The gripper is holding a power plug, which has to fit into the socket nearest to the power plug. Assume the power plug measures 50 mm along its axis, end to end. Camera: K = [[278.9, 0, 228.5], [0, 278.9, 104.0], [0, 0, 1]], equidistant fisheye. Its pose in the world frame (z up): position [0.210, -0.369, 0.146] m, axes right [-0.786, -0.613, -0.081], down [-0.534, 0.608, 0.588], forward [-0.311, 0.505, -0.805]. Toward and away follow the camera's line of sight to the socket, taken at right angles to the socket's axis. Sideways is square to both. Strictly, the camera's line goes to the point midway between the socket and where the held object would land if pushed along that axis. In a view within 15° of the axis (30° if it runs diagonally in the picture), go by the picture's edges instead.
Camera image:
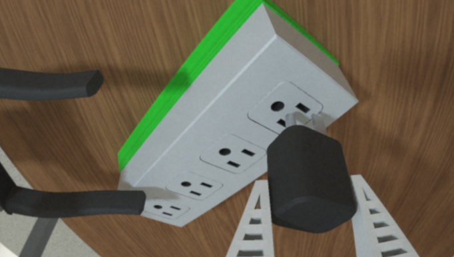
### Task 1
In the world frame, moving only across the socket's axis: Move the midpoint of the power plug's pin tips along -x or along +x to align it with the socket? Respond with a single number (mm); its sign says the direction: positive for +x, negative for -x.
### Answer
+5
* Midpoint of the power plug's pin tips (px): [300, 120]
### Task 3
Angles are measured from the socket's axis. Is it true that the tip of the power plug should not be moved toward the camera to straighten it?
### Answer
No
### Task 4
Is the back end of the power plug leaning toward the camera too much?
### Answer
Yes
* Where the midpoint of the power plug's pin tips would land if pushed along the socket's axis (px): [297, 112]
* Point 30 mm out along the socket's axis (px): [300, 163]
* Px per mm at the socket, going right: 2.1
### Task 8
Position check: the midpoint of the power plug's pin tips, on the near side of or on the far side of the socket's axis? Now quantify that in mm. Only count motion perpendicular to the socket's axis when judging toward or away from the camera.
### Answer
Far side, 3 mm
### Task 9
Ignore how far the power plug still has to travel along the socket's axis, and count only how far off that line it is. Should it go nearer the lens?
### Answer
Yes
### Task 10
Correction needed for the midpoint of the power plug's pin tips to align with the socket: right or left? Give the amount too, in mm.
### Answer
Left, 5 mm
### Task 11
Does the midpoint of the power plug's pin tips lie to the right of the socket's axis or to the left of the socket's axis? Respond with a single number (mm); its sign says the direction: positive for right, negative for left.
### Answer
+5
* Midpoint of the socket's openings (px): [286, 111]
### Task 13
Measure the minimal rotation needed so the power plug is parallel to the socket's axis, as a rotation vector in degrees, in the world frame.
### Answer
[4, -6, 1]
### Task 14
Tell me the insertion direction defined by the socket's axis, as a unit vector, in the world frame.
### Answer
[0.18, 0.00, -0.98]
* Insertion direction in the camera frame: [-0.06, -0.67, 0.74]
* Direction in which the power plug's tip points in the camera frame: [0.07, -0.66, 0.75]
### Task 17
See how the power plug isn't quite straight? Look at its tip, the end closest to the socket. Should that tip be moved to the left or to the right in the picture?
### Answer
Left
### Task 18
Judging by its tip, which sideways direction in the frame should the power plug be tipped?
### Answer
Left
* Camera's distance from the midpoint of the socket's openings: 13.2 cm
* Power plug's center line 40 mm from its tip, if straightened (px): [323, 196]
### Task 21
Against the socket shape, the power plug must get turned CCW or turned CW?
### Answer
CW
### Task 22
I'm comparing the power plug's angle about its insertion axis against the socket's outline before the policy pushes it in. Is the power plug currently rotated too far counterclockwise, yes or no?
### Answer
Yes.
